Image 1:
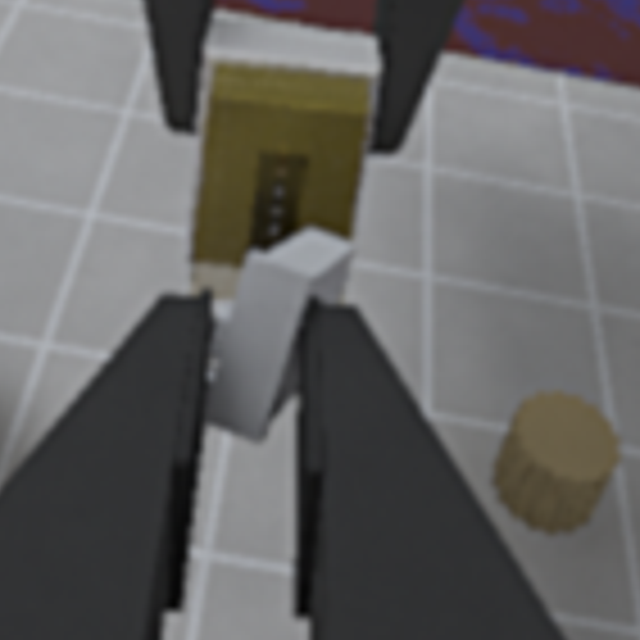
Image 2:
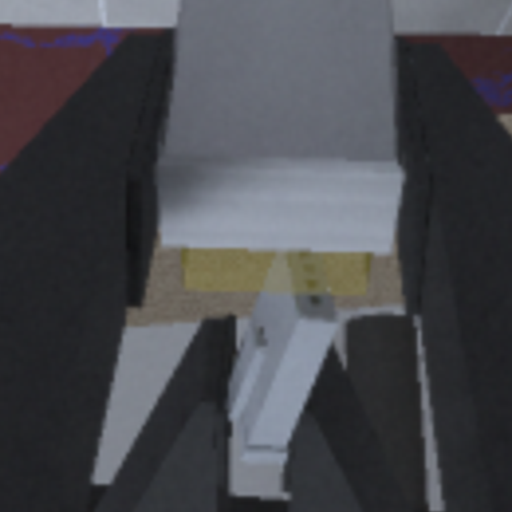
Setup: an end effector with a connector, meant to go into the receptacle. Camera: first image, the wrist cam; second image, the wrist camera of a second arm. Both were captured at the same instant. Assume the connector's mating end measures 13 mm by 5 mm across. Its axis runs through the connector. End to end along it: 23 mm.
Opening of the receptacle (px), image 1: [277, 207]
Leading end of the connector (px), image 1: [315, 297]
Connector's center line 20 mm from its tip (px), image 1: [263, 342]
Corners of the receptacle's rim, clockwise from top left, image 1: [259, 150], [309, 156], [294, 262], [247, 256]
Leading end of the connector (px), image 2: [309, 276]
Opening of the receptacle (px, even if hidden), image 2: [279, 180]
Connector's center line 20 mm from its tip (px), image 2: [261, 394]
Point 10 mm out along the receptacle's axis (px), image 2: [277, 231]
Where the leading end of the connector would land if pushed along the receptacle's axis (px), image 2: [317, 182]
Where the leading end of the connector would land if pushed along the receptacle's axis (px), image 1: [313, 210]

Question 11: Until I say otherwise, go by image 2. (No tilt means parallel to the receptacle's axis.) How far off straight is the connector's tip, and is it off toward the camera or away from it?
18°, away from the camera

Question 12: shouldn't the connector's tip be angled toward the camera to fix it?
yes

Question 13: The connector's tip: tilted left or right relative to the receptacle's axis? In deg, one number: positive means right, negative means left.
15

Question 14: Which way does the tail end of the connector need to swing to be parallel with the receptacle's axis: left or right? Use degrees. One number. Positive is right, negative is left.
15

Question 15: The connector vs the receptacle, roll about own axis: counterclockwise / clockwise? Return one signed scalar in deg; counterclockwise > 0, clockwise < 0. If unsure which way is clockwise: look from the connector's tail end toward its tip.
-8

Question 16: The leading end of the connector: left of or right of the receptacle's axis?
Right

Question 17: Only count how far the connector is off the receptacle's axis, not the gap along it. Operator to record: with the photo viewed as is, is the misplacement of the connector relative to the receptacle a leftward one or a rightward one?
Rightward

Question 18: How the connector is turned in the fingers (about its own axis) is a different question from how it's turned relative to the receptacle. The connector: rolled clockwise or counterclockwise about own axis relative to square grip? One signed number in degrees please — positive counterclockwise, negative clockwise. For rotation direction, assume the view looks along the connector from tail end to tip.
-13

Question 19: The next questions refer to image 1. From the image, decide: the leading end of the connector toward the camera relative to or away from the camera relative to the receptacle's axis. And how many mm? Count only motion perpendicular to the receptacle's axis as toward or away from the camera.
Away, 0.4 mm
